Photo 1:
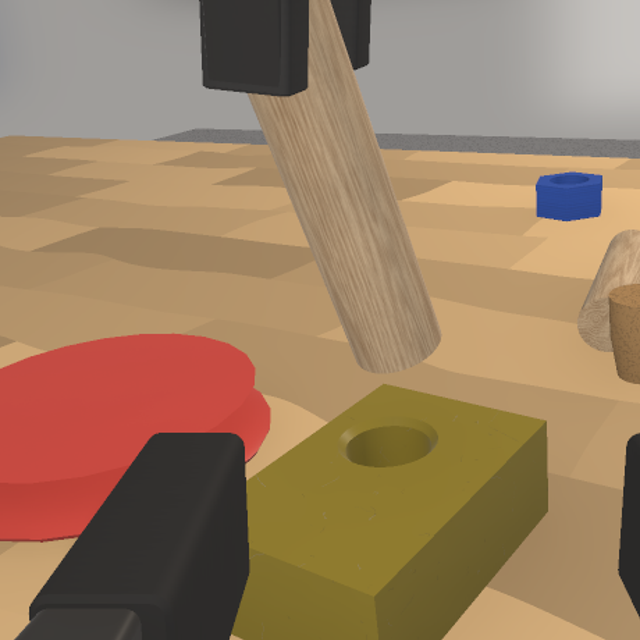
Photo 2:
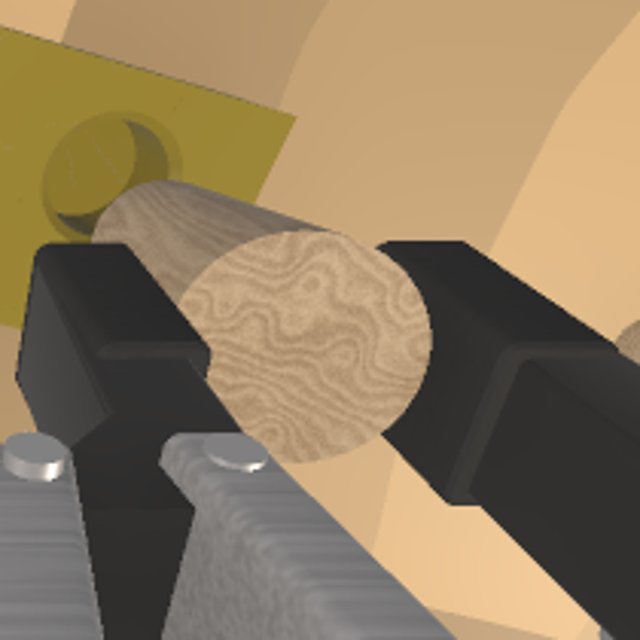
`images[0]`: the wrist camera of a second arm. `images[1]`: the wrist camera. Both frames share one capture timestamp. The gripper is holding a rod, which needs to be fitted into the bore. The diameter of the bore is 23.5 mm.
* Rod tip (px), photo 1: (398, 344)
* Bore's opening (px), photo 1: (387, 440)
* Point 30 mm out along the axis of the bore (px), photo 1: (378, 339)
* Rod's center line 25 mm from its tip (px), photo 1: (368, 263)
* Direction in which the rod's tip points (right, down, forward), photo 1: [0.30, 0.81, 0.51]
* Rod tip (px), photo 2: (161, 247)
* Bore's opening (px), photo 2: (111, 181)
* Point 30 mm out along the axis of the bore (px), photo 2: (170, 218)
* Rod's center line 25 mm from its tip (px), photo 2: (183, 264)
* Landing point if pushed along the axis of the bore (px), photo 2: (106, 208)
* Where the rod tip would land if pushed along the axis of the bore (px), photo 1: (406, 442)
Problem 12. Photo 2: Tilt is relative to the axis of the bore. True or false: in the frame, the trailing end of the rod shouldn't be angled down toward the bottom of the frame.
False
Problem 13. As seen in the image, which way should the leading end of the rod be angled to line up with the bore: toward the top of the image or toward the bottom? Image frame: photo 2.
top
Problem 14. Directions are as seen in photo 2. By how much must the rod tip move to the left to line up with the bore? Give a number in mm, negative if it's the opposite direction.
-0.3
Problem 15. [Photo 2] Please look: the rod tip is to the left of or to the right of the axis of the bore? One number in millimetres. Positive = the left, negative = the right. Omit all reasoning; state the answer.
0.3
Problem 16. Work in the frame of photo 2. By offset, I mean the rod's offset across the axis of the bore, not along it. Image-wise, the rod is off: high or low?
Low
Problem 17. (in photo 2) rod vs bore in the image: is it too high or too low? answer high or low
low
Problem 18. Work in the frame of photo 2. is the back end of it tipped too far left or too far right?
left
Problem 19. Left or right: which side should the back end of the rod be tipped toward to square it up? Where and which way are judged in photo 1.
Right
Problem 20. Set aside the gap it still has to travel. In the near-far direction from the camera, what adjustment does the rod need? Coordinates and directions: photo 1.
Move it farther from the camera.
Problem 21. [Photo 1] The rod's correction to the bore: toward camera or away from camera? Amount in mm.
Away from camera, 2.2 mm.
